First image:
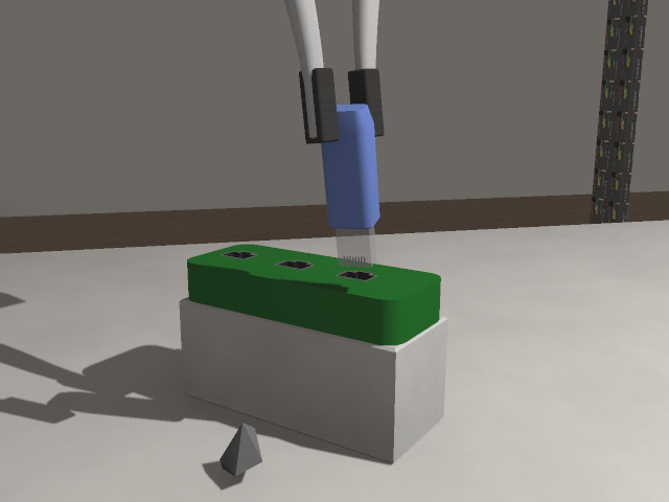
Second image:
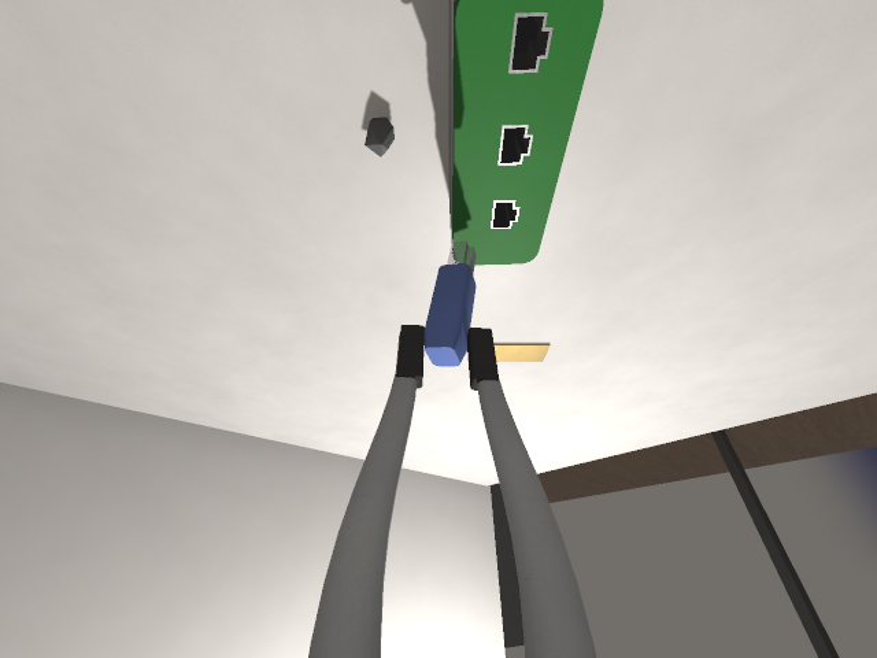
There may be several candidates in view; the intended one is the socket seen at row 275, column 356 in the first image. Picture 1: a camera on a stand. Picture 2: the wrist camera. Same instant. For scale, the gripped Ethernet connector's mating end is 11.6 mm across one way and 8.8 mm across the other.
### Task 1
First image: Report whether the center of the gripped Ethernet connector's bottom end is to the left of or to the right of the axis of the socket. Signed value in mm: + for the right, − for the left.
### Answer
0.4

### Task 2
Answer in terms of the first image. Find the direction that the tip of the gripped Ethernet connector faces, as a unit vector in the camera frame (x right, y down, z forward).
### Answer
[0.08, 0.93, 0.37]

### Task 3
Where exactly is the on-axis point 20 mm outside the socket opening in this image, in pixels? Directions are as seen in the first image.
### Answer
[357, 223]

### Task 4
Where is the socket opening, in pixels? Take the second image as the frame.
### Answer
[502, 215]

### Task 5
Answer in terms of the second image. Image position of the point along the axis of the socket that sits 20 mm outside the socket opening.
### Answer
[508, 247]

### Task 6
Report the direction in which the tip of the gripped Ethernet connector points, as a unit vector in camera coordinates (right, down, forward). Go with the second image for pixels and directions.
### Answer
[0.17, -0.80, 0.57]

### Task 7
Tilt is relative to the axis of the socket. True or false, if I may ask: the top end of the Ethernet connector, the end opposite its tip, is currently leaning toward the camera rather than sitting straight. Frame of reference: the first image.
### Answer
True

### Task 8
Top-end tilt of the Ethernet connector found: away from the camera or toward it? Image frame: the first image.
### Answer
The top end is tilted 9° toward the camera.

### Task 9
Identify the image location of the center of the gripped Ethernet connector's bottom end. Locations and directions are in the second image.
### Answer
[462, 251]

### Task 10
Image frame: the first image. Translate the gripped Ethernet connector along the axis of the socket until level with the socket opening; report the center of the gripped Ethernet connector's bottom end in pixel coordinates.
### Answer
[357, 291]

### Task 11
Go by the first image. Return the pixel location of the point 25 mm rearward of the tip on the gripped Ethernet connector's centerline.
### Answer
[352, 193]

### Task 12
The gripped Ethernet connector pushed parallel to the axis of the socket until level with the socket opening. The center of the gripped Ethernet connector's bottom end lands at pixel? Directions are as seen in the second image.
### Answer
[461, 237]

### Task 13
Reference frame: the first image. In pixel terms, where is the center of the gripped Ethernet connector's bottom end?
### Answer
[357, 263]

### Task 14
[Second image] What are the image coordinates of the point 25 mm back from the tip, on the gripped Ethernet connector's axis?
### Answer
[454, 295]

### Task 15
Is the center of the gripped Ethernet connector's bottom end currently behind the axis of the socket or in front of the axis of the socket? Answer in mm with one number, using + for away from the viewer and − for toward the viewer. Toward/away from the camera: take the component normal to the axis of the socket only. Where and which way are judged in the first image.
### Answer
-20.1

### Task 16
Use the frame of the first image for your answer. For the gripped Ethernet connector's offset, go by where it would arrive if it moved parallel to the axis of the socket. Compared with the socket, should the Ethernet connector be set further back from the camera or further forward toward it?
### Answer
Further back

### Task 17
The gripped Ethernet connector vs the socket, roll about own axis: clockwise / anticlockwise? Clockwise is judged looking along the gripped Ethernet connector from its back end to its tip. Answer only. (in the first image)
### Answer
anticlockwise

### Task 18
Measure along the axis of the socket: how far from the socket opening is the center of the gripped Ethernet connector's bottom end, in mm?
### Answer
9.9 mm
